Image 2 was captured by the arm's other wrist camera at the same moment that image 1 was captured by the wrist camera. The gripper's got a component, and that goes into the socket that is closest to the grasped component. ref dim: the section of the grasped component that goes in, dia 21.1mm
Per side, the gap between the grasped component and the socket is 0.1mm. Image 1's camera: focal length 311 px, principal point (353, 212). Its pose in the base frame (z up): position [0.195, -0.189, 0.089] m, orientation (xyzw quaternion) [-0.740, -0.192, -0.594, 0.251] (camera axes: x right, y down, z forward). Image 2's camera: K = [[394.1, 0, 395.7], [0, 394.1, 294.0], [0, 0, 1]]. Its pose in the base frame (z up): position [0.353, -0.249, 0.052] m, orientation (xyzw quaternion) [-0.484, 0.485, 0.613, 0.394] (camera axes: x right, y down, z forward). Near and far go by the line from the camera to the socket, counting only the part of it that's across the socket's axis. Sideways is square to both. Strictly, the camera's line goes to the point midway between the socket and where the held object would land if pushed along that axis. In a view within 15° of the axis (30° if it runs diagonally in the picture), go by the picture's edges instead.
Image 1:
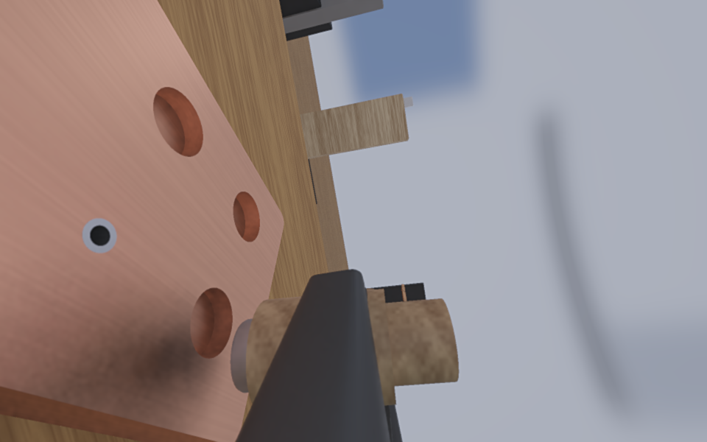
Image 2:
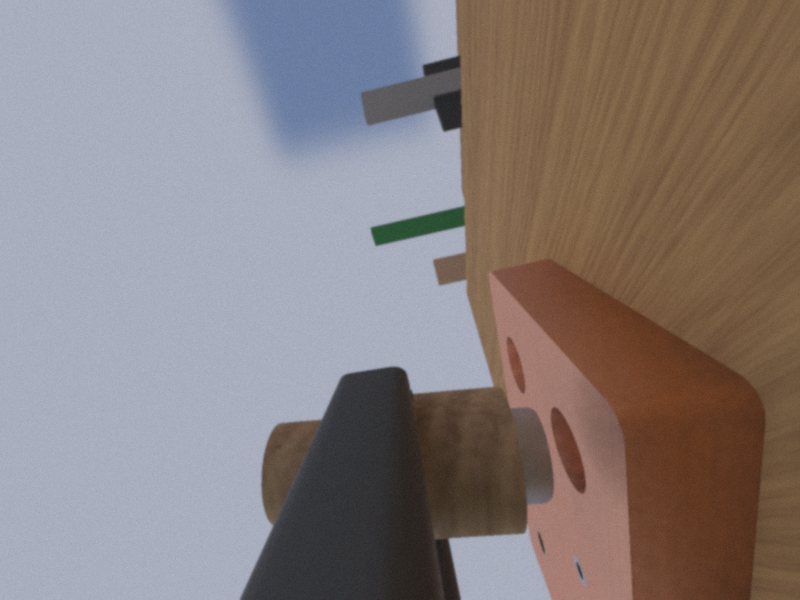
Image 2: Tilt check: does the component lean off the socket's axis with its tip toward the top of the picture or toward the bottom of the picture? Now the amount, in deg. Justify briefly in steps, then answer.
Tip at (539, 452)
50 mm back along its center line: (332, 468)
If it were straight, that would be at (335, 491)
The difference has a component of 23.2 px toward the top of the picture
At about 4.46 px/mm, that's 23.2 / 4.46 = 5.2 mm
Its back end leans asin(5.2 / 50) = 6° that way, so its tip points toward the bottom of the picture
Answer: Down, 6°
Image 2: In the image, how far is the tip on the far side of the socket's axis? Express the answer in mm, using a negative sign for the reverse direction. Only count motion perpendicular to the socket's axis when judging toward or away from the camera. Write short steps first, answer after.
Image 2: tip at (539, 452), socket at (566, 448)
Image 1: tip at (245, 354), socket at (213, 321)
Let g be the gap along the axis, d the offset away from image 2's camera, and s the offset downward in image 2
s ≈ -0.2 mm
In image 2 it looks 6.2 mm out along the axis: 0.97 g + 0.24 d = 6.2
In image 1 it looks 10.7 mm across the axis (down is positive): -0.96 d + 0.29 s = 10.7
Solving: g = 9.2 mm, d = -11.2 mm
Answer: -11.2
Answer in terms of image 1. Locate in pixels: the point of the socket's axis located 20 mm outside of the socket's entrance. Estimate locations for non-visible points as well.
(272, 316)
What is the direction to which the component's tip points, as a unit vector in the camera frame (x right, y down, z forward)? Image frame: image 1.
[-0.99, 0.11, 0.07]
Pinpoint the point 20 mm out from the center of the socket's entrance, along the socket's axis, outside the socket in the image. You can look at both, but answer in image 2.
(490, 463)
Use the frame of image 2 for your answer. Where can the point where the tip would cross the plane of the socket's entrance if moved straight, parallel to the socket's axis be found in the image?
(578, 445)
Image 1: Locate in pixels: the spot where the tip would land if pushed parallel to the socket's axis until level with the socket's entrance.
(219, 356)
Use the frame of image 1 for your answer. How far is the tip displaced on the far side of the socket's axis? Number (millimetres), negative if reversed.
+4.1
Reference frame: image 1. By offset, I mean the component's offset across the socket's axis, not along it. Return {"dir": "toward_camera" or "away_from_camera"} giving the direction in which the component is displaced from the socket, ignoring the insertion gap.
{"dir": "away_from_camera"}
